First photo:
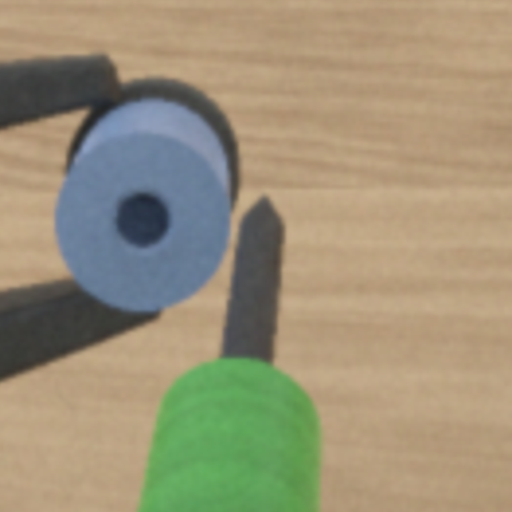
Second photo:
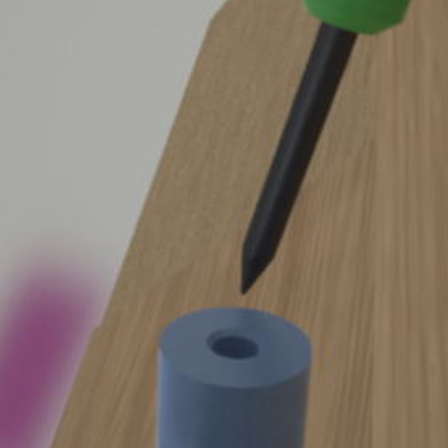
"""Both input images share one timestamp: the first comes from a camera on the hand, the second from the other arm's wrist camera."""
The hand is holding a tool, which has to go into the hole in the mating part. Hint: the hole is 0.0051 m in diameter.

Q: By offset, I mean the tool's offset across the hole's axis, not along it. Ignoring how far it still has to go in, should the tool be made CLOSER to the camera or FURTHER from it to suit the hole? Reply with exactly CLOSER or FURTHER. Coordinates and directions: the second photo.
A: CLOSER
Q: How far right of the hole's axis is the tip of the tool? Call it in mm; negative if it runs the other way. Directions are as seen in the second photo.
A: 1
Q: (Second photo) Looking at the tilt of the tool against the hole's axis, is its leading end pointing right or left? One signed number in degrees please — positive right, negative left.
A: -14
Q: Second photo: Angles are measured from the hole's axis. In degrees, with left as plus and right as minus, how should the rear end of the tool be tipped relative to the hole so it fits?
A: +14°
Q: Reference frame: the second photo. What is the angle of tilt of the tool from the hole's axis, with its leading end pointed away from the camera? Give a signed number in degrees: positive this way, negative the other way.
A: 9
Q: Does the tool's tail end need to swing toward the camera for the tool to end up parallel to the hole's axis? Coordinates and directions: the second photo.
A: No
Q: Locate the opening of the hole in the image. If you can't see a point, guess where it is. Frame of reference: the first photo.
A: [142, 221]
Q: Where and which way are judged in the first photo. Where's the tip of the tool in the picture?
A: [265, 197]
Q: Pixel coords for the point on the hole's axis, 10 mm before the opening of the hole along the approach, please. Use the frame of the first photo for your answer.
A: [138, 242]
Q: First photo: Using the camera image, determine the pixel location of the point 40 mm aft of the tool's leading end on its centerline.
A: [236, 448]
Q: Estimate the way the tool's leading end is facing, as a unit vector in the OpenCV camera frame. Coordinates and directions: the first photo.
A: [0.11, -0.25, 0.96]
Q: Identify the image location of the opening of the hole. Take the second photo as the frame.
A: [235, 342]
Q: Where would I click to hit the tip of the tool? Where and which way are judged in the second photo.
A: [243, 293]
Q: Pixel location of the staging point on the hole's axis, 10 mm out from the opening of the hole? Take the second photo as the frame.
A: [240, 256]
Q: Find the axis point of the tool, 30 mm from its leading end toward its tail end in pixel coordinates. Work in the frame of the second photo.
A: [323, 73]
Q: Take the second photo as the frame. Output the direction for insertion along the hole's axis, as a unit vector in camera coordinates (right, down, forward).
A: [-0.05, 0.98, 0.21]
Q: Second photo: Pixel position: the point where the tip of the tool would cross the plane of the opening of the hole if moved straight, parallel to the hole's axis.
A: [242, 294]
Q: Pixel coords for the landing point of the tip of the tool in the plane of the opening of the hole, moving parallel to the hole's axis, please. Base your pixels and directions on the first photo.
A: [265, 197]
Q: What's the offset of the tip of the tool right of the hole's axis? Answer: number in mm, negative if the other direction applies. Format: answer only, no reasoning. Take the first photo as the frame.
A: 12
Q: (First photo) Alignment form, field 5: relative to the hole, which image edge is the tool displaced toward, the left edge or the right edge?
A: Right edge
